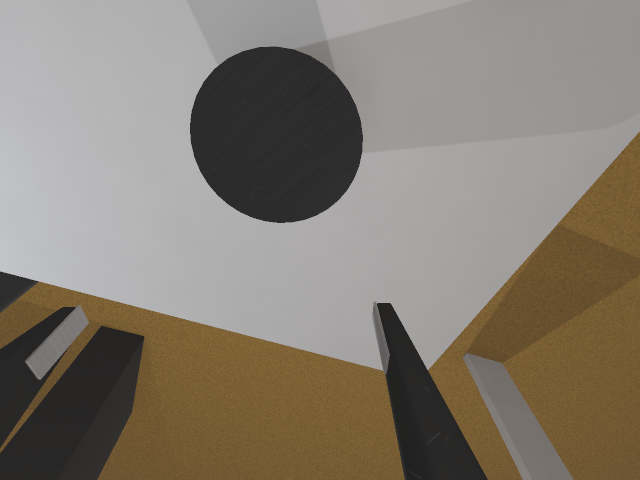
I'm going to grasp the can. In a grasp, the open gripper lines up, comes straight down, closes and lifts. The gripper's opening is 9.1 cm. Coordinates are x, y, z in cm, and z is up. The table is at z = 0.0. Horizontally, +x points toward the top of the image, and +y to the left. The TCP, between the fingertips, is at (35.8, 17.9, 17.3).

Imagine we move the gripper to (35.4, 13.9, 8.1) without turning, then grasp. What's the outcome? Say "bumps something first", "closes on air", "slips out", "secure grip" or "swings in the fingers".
bumps something first

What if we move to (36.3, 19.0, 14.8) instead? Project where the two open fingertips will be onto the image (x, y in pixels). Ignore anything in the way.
(94, 257) and (335, 254)

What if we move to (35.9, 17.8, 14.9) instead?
(127, 267) and (365, 264)

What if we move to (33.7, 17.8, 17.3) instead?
(111, 356) and (371, 353)

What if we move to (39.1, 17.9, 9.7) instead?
(160, 146) and (353, 144)

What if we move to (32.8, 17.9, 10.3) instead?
(185, 264) and (348, 262)

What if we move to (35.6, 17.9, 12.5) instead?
(154, 240) and (355, 238)

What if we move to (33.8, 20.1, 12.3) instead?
(120, 272) and (307, 269)

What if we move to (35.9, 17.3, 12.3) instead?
(167, 233) and (368, 230)
